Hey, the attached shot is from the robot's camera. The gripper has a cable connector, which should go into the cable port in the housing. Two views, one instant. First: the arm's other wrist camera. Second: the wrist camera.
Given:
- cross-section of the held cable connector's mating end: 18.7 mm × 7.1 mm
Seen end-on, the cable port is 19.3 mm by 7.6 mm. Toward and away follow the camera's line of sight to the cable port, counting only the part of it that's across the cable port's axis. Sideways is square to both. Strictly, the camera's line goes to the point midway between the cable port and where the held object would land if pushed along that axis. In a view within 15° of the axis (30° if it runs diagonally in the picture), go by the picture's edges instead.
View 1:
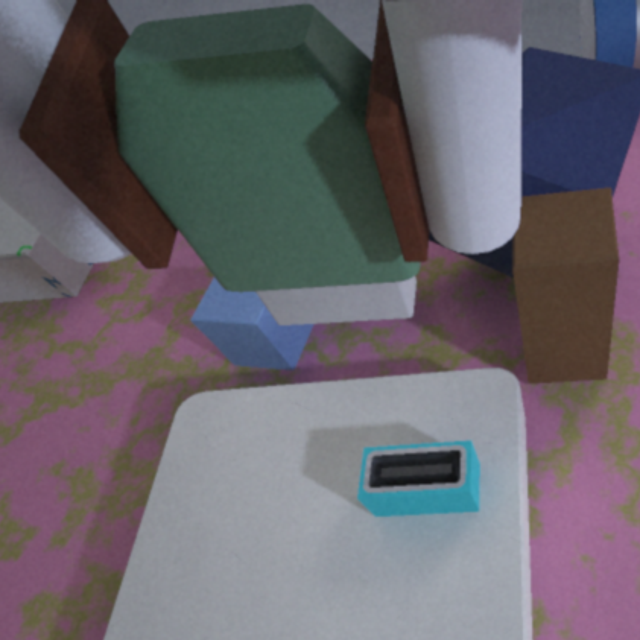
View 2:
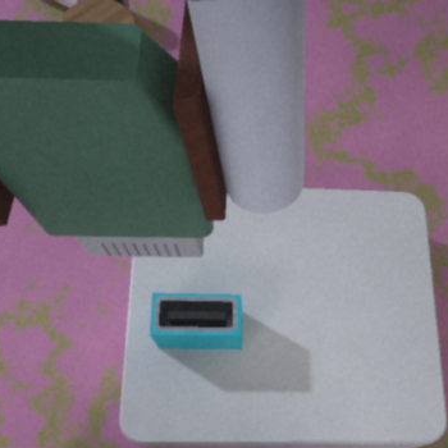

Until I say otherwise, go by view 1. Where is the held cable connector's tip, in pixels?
x=348, y=303
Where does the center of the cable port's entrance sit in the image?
x=415, y=468
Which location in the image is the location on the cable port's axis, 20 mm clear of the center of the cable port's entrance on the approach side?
x=382, y=418
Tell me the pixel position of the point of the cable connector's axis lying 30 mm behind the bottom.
x=222, y=46
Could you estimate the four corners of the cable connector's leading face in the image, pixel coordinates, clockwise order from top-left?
x=287, y=288, x=417, y=279, x=413, y=319, x=278, y=327
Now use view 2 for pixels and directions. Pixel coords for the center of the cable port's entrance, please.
x=196, y=313
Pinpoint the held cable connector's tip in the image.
x=147, y=238
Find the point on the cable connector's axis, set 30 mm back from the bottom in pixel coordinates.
x=59, y=58
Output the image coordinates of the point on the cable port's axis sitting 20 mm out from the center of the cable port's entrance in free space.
x=183, y=275
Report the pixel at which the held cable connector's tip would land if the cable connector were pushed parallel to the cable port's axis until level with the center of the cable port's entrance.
x=187, y=332
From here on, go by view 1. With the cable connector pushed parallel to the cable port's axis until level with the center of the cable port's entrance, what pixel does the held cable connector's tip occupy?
x=426, y=445
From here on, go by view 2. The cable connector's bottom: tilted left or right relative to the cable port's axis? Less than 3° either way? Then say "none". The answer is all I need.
none
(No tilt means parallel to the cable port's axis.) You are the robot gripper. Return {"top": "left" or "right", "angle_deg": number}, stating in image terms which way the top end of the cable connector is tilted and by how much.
{"top": "left", "angle_deg": 2}
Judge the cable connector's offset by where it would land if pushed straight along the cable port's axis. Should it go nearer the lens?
No
